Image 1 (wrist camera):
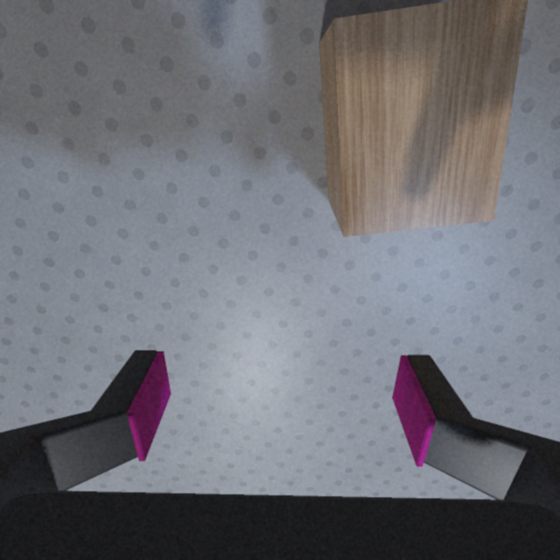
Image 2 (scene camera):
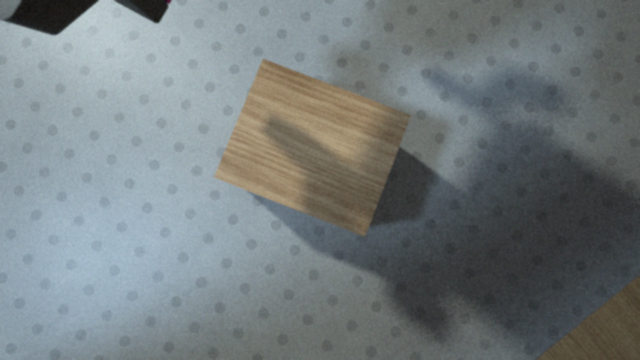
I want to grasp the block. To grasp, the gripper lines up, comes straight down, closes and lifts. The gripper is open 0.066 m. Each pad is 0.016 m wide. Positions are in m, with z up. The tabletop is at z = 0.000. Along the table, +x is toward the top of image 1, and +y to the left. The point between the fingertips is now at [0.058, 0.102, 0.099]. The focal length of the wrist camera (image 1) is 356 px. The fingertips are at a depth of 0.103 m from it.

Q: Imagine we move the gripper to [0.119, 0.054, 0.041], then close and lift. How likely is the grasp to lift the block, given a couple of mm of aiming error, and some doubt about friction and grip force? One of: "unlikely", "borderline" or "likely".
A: likely

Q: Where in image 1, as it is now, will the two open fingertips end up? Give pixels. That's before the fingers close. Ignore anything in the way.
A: [324, 131] and [509, 133]
